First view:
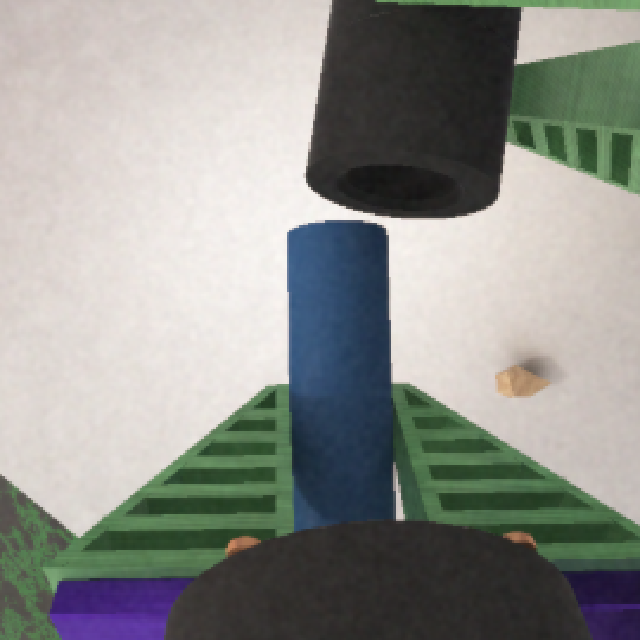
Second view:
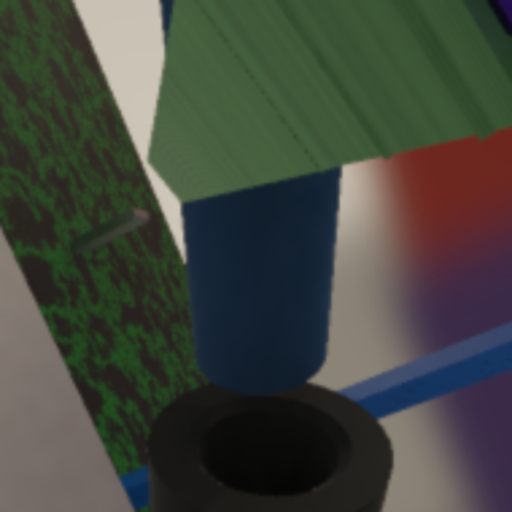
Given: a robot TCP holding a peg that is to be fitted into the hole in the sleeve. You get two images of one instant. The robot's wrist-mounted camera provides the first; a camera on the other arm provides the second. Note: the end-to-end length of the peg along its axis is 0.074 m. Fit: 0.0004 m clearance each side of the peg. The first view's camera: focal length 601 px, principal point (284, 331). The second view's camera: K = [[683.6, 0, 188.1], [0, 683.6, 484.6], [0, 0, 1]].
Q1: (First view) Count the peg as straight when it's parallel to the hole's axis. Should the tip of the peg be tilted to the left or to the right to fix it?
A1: The tip should be tilted to the right.
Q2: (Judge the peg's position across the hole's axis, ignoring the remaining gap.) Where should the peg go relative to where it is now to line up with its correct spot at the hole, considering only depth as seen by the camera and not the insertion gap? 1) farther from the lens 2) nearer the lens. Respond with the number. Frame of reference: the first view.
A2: 2
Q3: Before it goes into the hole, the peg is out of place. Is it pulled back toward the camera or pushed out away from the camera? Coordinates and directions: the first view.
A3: Pushed out
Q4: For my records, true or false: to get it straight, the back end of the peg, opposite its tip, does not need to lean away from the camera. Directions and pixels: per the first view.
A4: True
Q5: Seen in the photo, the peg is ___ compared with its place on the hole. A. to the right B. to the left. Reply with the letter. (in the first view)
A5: B
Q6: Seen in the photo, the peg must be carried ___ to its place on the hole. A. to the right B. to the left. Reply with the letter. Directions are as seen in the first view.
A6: A
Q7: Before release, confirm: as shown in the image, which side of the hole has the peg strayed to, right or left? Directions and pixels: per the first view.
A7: Left
